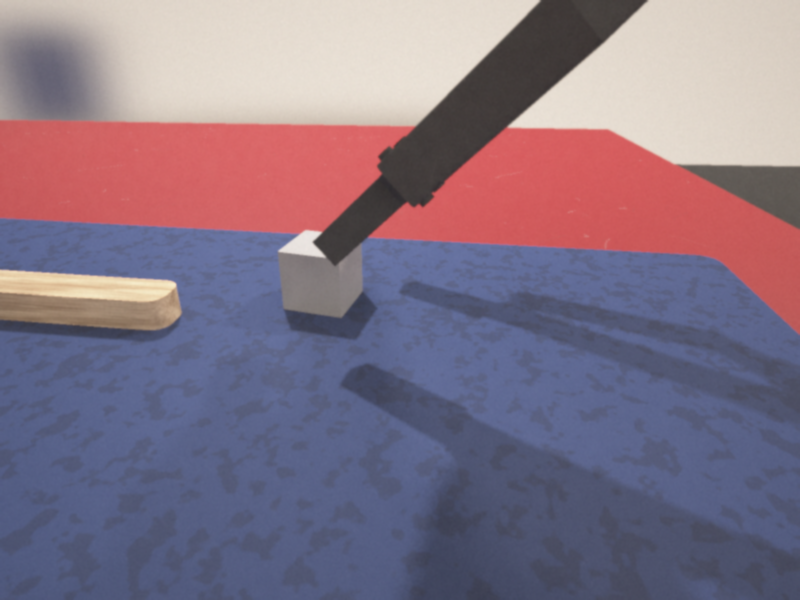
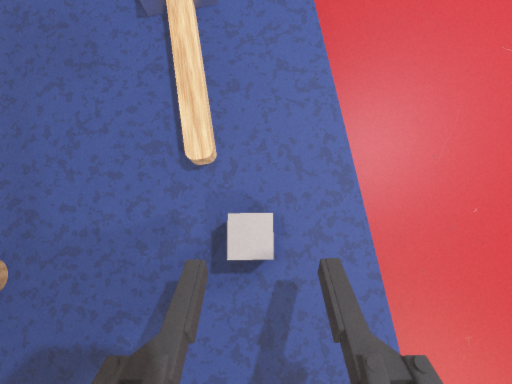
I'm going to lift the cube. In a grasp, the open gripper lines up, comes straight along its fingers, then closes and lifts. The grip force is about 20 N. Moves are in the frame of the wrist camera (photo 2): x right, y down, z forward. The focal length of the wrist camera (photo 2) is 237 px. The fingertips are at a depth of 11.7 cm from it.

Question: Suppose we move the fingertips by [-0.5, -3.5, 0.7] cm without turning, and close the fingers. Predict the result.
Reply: The fingers miss it, and close on air.

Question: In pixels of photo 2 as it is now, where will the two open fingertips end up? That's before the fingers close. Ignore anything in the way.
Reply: [200, 196] and [305, 194]

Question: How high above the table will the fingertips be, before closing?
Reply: 3.3 cm

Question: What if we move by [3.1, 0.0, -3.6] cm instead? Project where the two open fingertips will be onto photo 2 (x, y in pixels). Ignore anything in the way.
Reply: [274, 299] and [436, 297]

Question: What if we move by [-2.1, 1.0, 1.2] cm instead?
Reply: [173, 279] and [274, 278]

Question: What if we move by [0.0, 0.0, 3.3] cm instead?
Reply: [217, 250] and [304, 249]

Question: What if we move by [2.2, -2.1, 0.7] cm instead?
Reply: [251, 223] and [357, 221]
